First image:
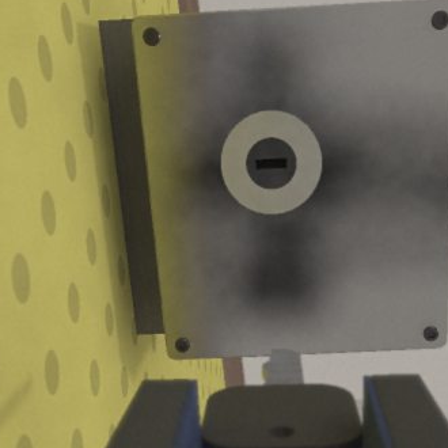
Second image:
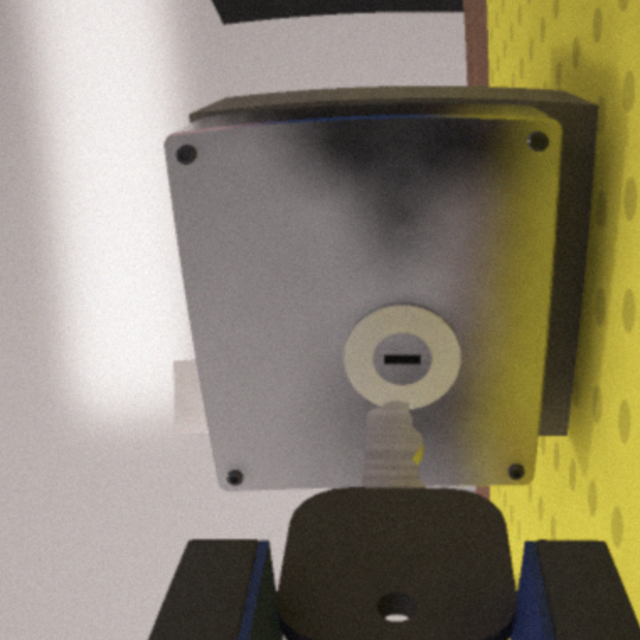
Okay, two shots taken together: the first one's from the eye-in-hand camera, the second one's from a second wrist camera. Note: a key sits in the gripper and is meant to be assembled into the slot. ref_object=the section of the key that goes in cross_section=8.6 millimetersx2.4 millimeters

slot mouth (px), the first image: [271, 163]
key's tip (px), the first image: [278, 354]
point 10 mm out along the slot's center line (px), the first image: [271, 168]
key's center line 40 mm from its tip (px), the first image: [281, 441]
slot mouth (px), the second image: [402, 359]
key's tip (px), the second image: [399, 408]
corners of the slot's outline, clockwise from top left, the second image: [383, 354], [420, 354], [420, 364], [384, 364]
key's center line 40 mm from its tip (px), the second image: [396, 615]
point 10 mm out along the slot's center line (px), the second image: [402, 376]
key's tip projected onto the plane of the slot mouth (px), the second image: [399, 251]
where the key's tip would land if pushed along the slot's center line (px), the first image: [276, 259]
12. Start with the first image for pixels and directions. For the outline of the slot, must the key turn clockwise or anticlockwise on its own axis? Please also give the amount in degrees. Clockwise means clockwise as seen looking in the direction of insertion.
anticlockwise, 1°
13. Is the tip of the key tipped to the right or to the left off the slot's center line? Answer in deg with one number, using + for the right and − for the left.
0
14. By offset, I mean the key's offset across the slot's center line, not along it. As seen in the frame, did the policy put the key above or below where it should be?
Below
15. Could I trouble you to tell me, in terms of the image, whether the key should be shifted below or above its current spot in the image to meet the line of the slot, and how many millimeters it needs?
Above, 28.2 mm
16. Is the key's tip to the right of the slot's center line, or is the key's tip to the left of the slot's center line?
right
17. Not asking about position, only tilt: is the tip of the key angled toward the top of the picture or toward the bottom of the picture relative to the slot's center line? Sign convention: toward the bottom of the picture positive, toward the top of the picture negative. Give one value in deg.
2
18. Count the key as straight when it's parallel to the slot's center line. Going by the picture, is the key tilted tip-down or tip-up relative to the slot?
tip-down
